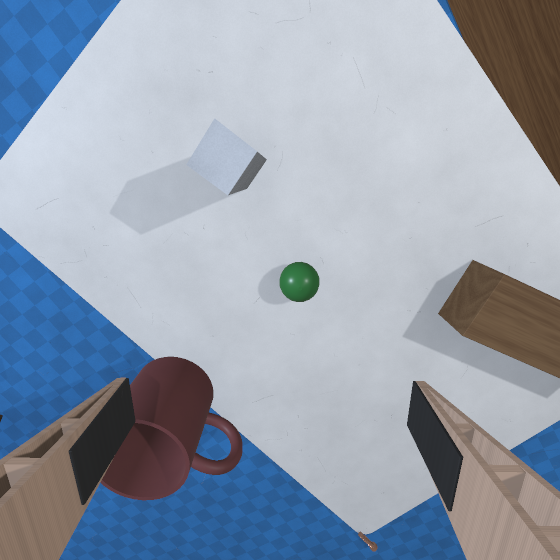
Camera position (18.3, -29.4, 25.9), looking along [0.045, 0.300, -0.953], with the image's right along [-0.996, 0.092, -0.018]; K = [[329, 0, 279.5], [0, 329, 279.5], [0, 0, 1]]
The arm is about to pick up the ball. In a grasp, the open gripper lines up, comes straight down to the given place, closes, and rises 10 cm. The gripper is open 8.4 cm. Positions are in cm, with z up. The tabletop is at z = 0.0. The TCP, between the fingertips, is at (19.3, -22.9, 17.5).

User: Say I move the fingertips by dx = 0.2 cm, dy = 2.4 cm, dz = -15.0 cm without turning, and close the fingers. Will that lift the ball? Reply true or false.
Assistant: false

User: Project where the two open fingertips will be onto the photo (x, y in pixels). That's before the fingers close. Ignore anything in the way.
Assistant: (224, 299) and (335, 300)
